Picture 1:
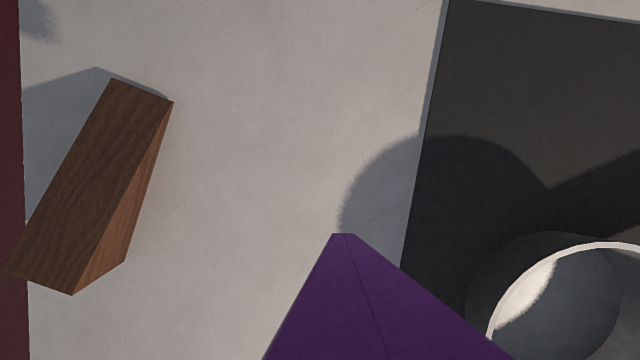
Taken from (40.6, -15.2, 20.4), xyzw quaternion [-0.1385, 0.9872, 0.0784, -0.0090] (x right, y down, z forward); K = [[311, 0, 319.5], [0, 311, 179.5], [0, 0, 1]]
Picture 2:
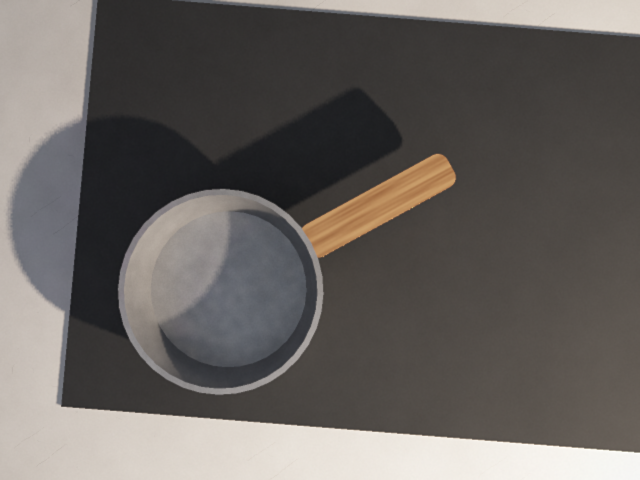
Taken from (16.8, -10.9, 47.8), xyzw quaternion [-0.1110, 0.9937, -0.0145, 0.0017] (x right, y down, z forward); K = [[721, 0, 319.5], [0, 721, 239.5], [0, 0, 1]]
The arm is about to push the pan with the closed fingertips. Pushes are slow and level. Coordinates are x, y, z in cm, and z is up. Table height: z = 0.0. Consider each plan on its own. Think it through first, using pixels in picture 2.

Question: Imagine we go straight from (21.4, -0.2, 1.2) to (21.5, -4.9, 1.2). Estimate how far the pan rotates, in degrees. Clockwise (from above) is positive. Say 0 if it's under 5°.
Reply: Center of mass: (237, 283)
Path: (213, 407) to (227, 334)
The line of the push goes through the center of mass.
That leaves almost no lever to turn it.
Answer: 0

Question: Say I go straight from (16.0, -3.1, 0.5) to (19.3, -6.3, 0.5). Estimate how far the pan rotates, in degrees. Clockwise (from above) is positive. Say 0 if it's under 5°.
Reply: Center of mass: (237, 283)
Path: (306, 379) to (267, 321)
Looking along the push, its line passes 0.1 cm right of the center of mass.
That leaves almost no lever to turn it.
Answer: 0

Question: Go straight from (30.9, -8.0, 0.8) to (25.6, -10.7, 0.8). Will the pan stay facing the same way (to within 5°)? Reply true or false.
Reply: Center of mass: (237, 283)
Path: (99, 255) to (188, 233)
Looking along the push, its line passes 3.9 cm left of the center of mass.
Pushing on the left turns it clockwise.
Answer: false
